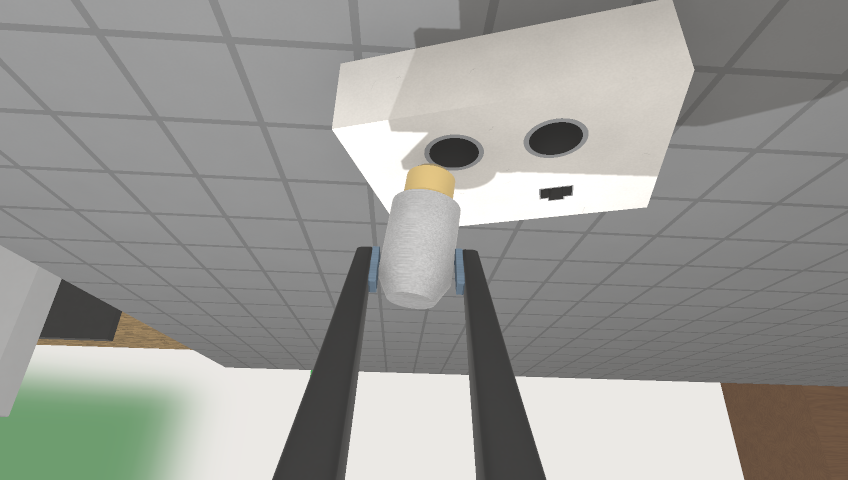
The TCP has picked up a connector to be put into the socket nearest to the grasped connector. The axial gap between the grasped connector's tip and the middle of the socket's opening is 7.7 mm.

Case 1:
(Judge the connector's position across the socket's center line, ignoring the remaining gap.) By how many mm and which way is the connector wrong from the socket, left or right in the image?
7.7 mm left

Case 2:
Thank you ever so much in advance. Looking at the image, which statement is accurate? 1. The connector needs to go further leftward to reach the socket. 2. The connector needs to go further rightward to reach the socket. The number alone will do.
2

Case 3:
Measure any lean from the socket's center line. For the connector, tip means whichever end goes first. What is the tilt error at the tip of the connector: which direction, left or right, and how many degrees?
Right, 7°

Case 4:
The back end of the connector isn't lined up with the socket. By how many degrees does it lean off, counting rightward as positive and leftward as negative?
-7°

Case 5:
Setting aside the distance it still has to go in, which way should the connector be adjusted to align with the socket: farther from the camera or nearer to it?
Nearer

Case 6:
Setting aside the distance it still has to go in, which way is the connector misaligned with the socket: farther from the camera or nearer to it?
Farther

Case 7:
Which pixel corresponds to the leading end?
[432, 173]

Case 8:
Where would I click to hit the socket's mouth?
[453, 153]

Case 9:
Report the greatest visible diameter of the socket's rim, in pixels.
50 px

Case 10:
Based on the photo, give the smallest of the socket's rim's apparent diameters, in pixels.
30 px

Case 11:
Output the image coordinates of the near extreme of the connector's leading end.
[431, 163]

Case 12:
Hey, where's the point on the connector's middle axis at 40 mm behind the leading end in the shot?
[414, 279]

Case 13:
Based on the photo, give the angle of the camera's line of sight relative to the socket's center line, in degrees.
54 degrees

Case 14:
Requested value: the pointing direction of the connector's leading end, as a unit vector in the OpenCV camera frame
[0.15, -0.89, 0.43]

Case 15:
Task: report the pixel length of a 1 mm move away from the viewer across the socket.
1.7

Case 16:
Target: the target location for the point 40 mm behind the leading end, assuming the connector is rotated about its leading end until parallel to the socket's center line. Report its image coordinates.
[430, 280]

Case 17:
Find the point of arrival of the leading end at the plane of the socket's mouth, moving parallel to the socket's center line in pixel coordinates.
[432, 155]
